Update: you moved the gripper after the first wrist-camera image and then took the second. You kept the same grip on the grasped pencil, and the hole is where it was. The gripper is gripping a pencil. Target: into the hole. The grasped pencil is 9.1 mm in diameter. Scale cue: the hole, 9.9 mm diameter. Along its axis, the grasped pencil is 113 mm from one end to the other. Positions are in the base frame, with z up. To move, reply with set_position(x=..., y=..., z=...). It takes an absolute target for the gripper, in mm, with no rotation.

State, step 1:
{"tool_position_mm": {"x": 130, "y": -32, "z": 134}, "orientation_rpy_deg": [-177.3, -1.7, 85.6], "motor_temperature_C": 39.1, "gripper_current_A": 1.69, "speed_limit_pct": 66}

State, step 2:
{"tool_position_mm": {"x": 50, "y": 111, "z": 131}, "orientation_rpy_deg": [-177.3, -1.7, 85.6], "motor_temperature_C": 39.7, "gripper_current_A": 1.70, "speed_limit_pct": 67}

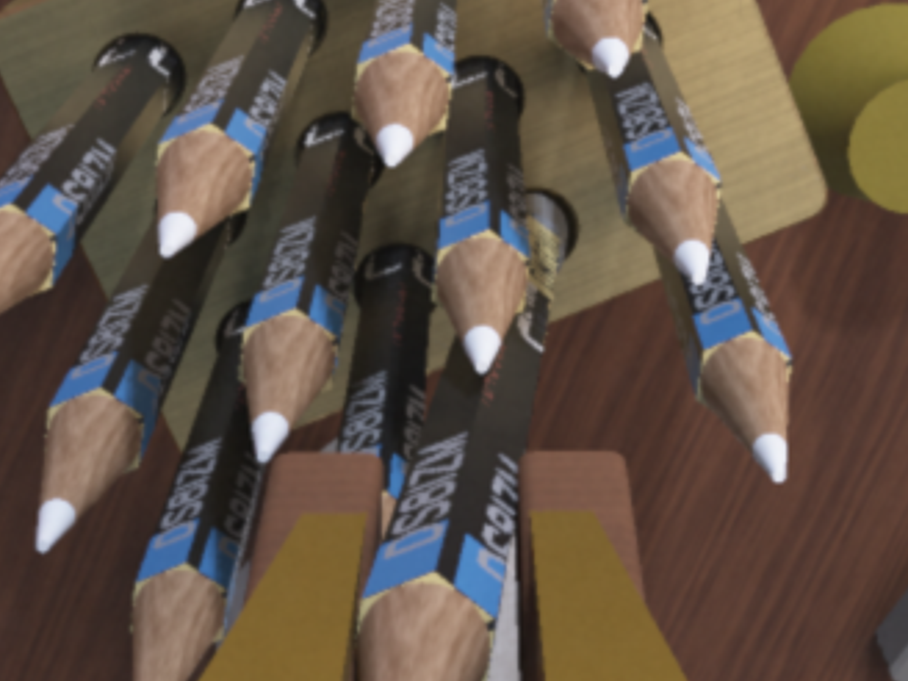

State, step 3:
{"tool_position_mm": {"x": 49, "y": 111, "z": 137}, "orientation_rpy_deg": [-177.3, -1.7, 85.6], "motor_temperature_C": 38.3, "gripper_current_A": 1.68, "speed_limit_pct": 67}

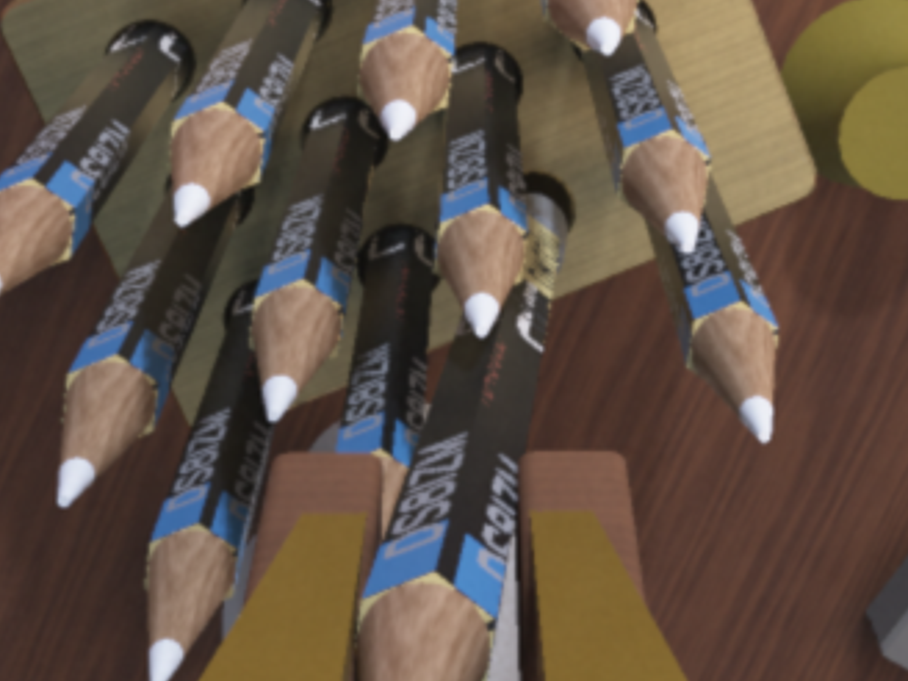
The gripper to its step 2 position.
set_position(x=50, y=111, z=131)
